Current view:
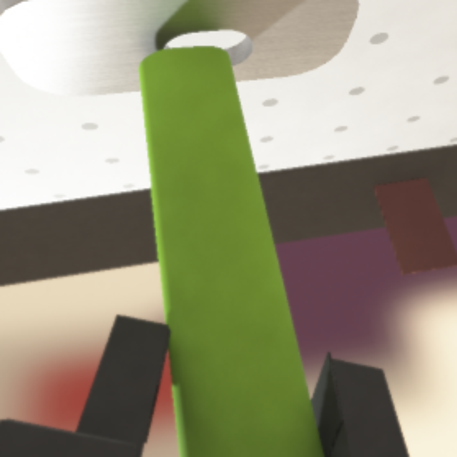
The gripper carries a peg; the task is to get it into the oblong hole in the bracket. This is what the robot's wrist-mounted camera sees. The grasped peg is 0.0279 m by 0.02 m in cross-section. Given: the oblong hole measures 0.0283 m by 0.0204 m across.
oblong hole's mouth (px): [208, 51]
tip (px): [185, 64]
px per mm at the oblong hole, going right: 3.2
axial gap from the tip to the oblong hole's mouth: 3.5 mm
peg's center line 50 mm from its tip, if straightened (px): [200, 237]
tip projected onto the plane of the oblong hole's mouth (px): [184, 55]
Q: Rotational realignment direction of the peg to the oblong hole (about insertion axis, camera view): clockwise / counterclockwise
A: counterclockwise
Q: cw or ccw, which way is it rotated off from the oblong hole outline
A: cw
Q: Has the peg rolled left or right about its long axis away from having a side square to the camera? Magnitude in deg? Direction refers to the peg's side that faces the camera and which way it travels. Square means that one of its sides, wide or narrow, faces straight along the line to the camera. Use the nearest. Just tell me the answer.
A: right, 10°
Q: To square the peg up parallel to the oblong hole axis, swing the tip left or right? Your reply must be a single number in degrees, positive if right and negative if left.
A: 4
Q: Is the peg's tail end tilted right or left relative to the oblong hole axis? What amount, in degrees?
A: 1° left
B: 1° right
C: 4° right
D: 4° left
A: C
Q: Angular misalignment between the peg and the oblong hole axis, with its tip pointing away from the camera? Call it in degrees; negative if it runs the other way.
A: -4
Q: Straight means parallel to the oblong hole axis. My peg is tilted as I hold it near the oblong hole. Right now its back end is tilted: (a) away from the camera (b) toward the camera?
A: a
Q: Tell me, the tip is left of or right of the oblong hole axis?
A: left
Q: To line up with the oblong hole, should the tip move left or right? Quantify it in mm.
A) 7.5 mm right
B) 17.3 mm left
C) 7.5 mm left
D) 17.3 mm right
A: A
